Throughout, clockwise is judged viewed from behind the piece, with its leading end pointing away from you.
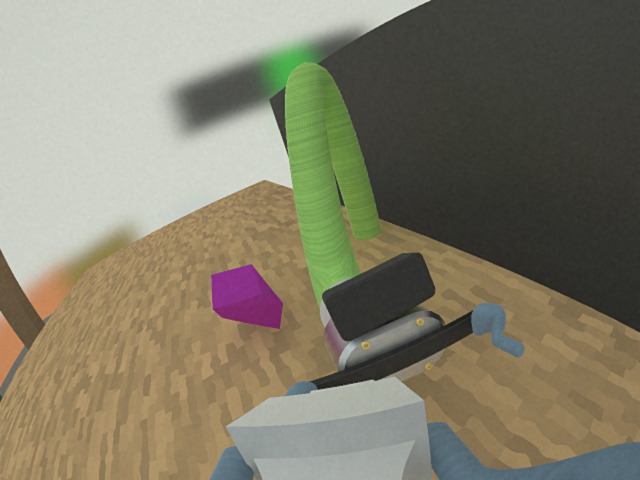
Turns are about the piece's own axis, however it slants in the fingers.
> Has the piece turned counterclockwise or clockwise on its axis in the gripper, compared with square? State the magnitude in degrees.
8.7° counterclockwise

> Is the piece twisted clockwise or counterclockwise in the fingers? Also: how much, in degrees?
8.7° counterclockwise
